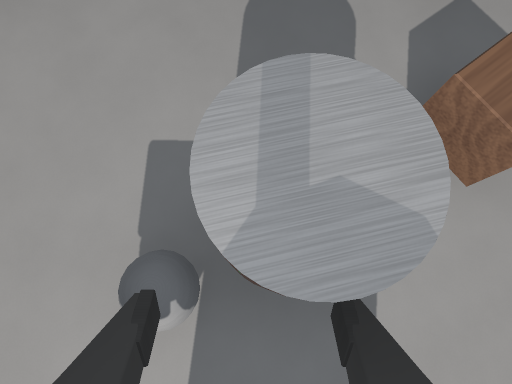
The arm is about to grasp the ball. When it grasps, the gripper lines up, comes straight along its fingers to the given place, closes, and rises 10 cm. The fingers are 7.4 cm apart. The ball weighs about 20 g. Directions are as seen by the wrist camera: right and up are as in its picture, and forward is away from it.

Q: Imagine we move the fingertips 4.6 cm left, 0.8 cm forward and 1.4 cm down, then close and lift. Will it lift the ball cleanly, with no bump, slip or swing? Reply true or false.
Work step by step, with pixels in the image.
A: Open fingertips: (59, 327) and (226, 328)
Their height above the table: 3.7 cm
Way in: clear.
Between the pads: nothing. They close 0.4 cm short of it.
Answer: false

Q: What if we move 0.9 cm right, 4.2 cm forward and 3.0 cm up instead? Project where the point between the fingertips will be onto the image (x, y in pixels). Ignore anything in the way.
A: (265, 223)

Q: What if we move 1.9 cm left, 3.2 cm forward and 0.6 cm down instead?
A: (211, 293)

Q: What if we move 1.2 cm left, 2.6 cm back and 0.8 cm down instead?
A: (208, 350)
